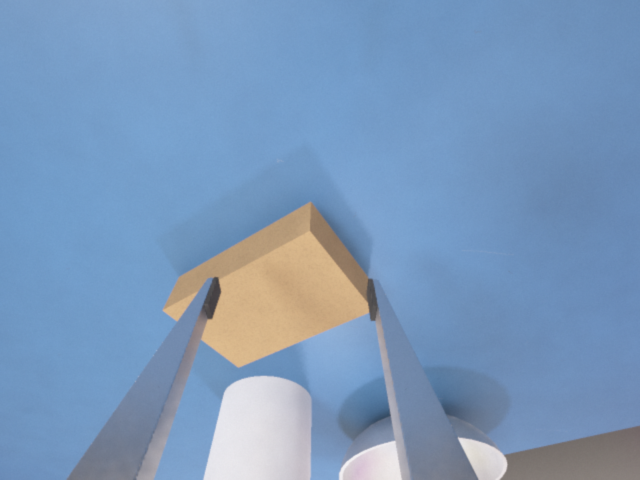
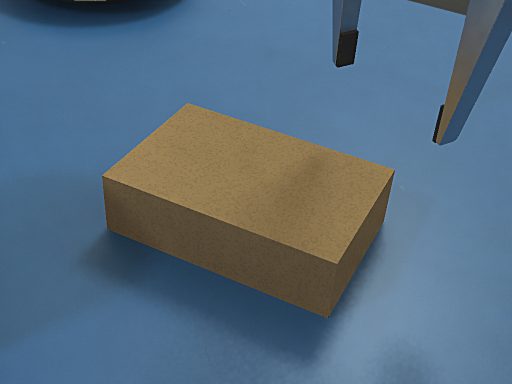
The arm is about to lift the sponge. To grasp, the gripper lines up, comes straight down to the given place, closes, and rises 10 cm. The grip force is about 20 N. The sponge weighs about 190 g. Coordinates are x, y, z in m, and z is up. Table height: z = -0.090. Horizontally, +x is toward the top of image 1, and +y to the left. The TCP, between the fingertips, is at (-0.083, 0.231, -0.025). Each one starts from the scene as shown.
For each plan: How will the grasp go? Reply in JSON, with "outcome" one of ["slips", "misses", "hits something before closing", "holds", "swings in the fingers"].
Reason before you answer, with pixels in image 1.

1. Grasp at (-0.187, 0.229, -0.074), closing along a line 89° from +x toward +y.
Open fingertips: (261, 341) and (350, 342)
Their height above the table: 0.016 m
Way in: a finger hits the sponge at (256, 359).
Answer: {"outcome": "hits something before closing"}

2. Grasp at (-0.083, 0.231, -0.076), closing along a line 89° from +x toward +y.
Open fingertips: (241, 221) and (356, 222)
Their height above the table: 0.014 m
Way in: clear.
The fingers overlap it by 0.017 m from their tips.
They meet a corner or a slope.
That's too steep for friction to hold.
Answer: {"outcome": "slips"}
